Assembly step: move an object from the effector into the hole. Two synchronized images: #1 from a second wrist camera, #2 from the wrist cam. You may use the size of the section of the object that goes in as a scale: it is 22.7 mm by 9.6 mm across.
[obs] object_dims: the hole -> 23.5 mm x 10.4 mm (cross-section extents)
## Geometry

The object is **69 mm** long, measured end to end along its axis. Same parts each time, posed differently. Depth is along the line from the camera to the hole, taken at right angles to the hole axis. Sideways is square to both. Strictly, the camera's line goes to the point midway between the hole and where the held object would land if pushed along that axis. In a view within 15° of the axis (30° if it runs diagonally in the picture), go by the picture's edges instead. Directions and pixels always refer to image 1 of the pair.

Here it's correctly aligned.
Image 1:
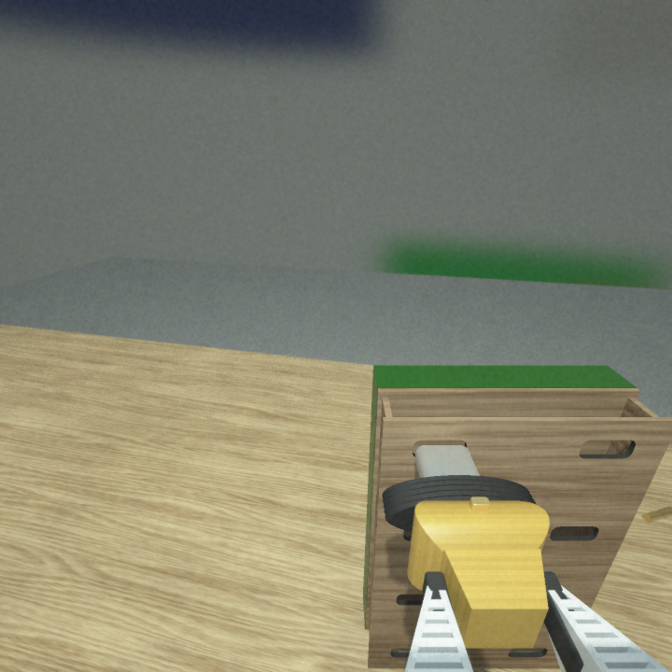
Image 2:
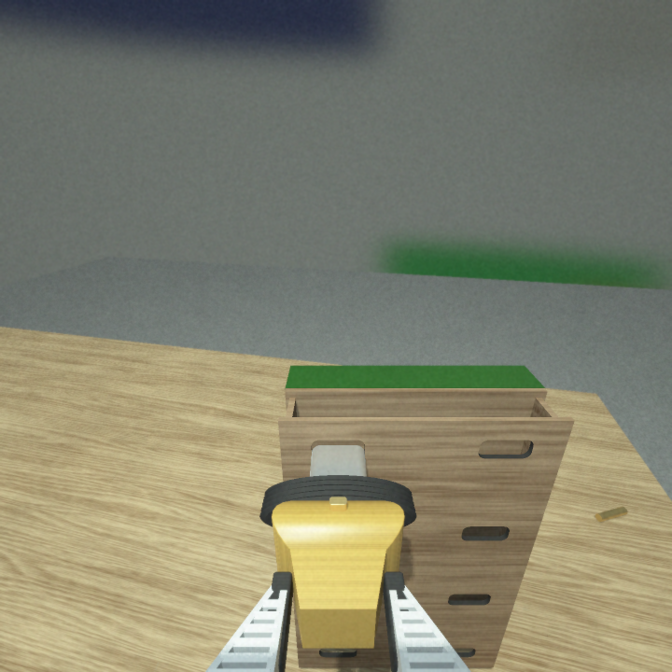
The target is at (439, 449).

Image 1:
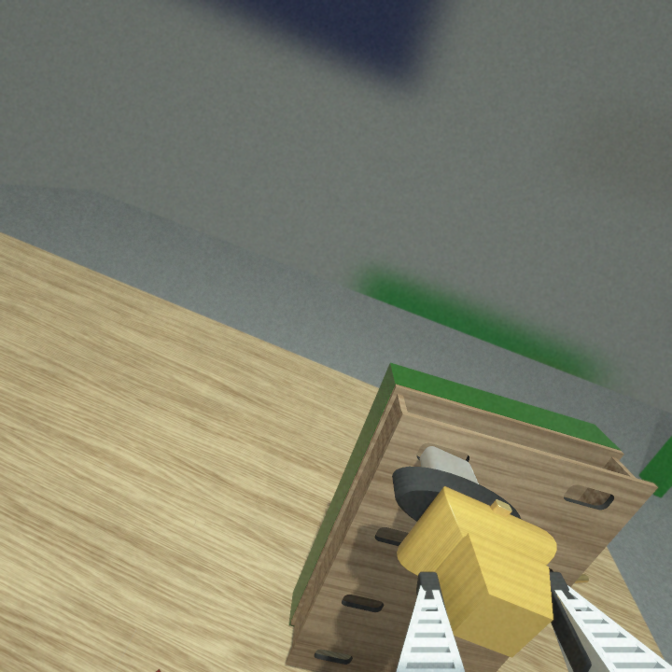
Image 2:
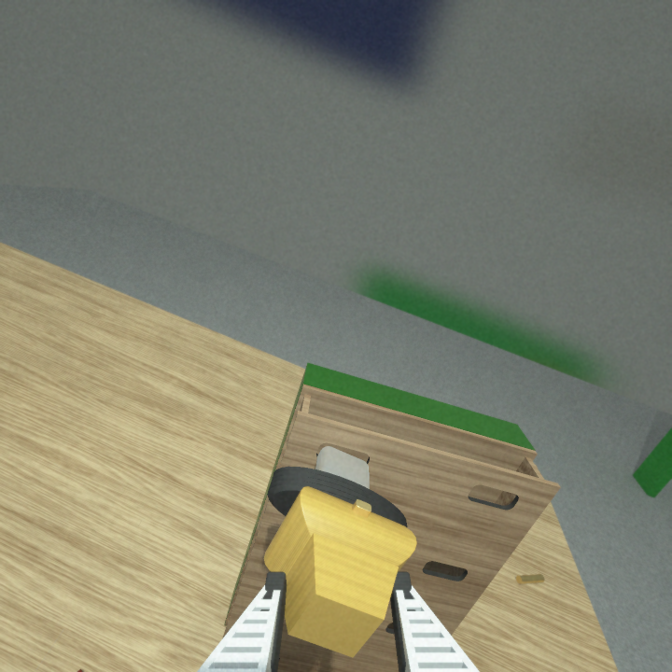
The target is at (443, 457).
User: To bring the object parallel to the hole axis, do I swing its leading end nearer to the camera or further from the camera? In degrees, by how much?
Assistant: 3 degrees nearer
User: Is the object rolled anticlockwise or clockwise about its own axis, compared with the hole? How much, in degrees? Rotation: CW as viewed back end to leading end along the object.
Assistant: 8 degrees clockwise
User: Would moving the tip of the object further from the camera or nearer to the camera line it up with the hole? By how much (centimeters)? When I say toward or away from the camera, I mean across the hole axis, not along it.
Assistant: 0.02 cm further

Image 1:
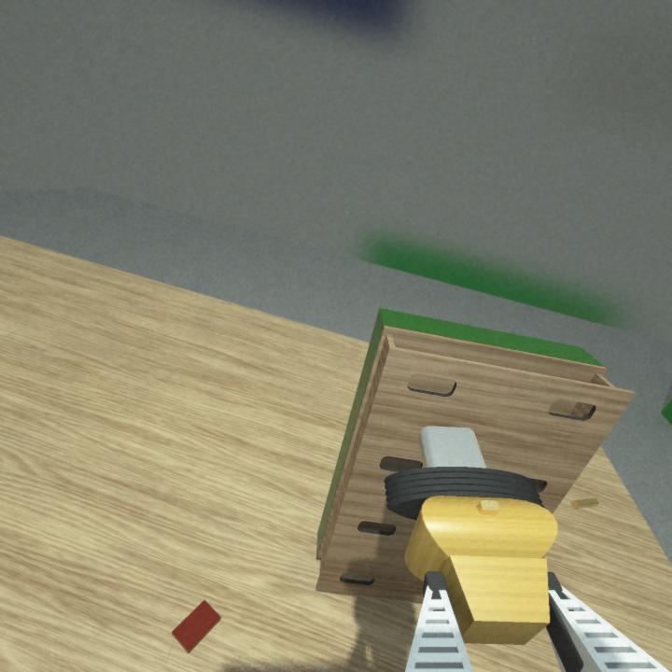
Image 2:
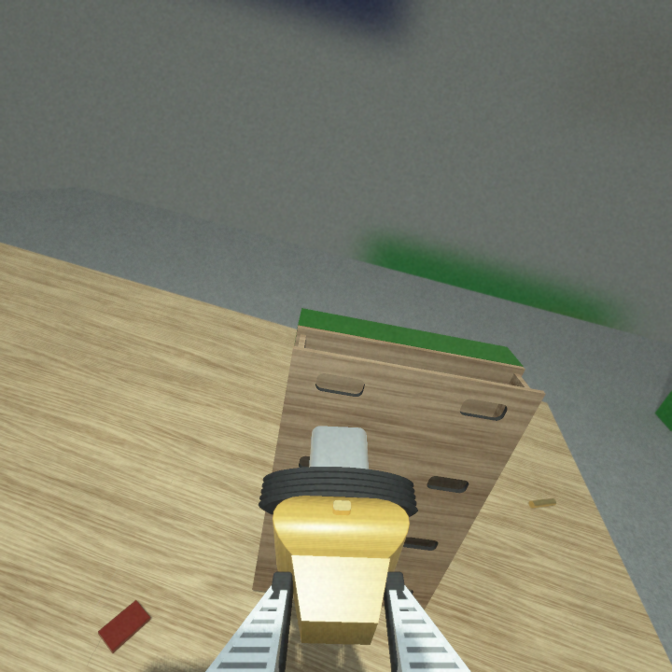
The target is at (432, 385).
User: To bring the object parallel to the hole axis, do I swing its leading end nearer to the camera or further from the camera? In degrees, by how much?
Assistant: 8 degrees further
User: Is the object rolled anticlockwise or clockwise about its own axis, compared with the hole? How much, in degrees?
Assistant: 8 degrees anticlockwise
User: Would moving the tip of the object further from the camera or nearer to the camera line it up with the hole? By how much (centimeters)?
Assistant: 0.32 cm nearer

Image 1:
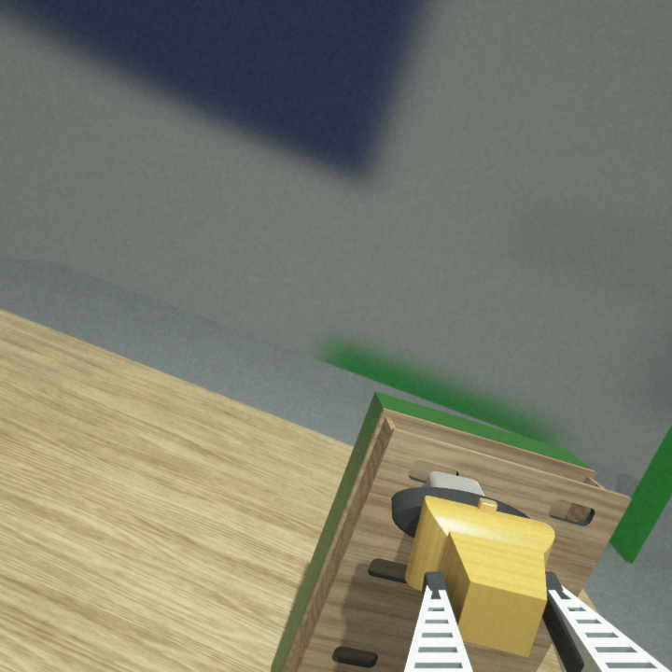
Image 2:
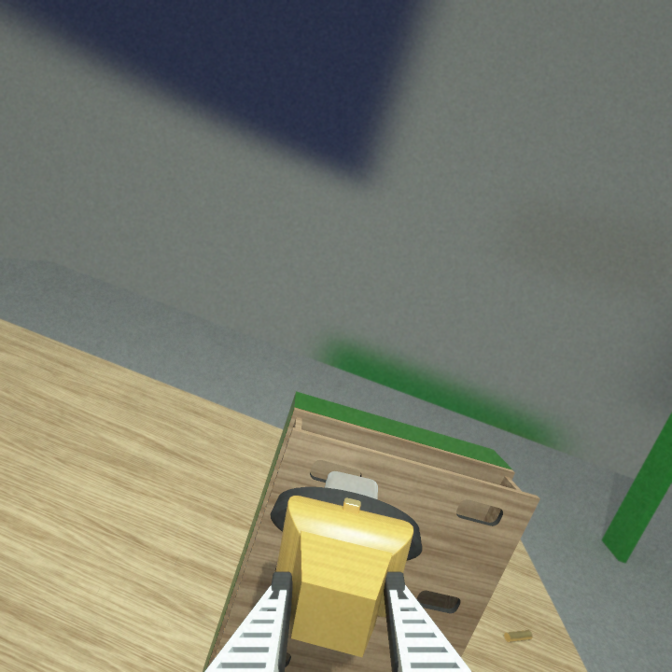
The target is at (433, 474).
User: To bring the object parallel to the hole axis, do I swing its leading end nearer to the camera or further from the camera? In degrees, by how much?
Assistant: 9 degrees nearer
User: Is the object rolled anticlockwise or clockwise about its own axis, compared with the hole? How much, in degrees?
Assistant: 8 degrees anticlockwise
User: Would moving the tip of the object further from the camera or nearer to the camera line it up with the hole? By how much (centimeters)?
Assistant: 0.51 cm nearer

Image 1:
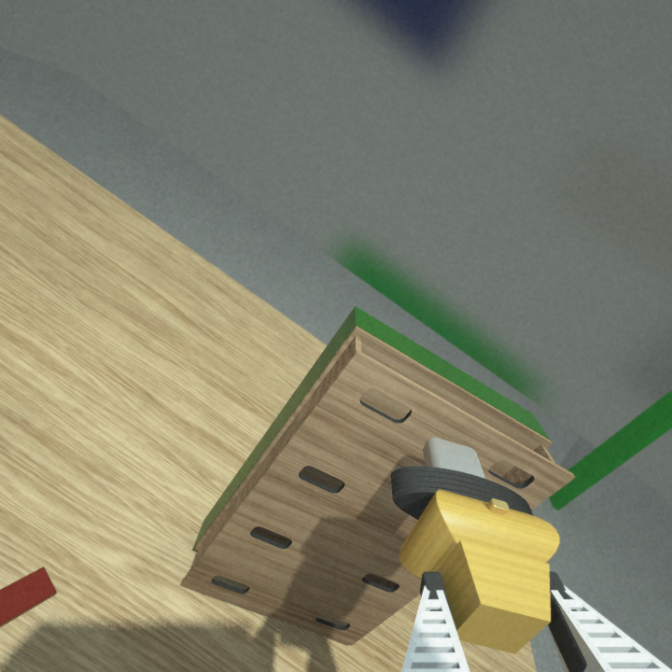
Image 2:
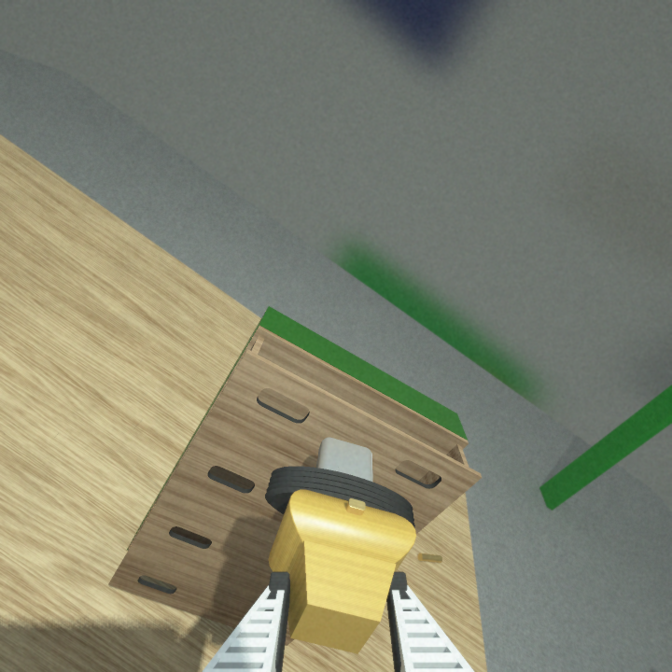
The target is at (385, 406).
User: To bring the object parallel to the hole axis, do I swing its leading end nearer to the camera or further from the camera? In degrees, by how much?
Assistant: 1 degree nearer
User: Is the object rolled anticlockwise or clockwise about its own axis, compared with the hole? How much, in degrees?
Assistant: 15 degrees anticlockwise
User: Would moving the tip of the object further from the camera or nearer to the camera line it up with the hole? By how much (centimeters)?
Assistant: 2.28 cm nearer

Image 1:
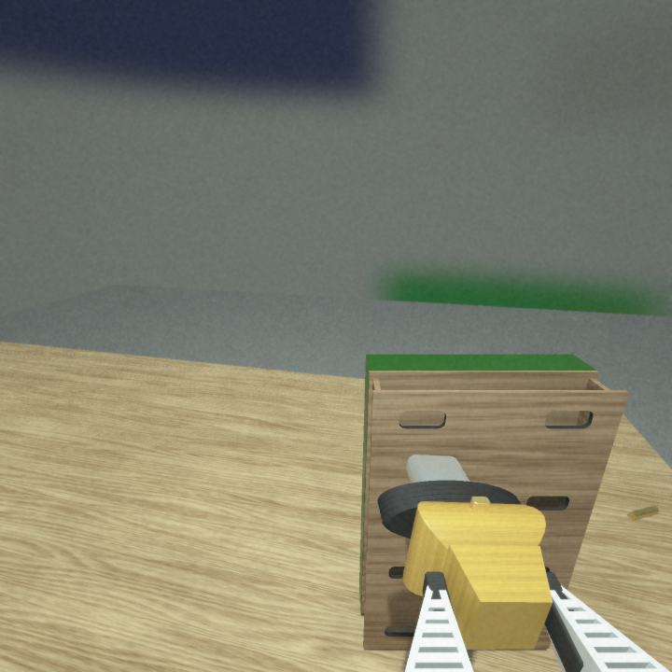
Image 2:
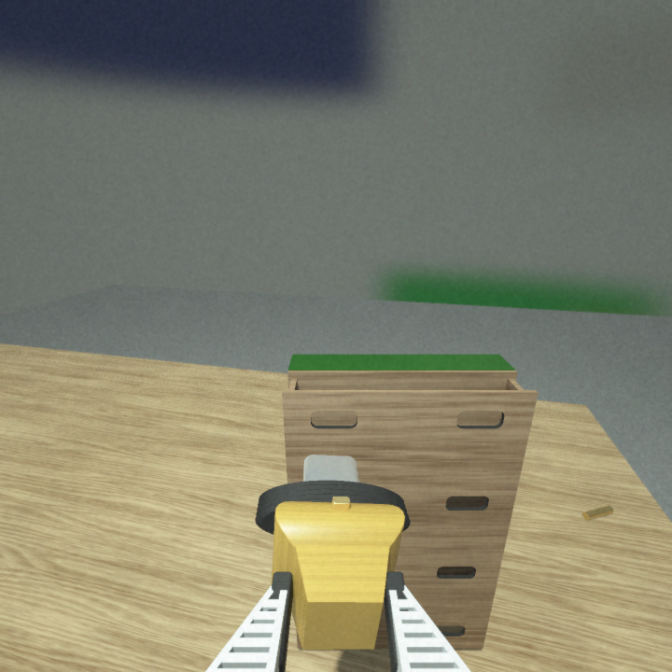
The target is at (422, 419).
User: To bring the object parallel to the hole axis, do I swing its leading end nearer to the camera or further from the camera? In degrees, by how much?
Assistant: 0 degrees
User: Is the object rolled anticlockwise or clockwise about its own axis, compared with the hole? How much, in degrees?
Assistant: 6 degrees clockwise
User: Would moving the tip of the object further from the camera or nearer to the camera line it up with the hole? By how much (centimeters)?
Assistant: 0.39 cm nearer
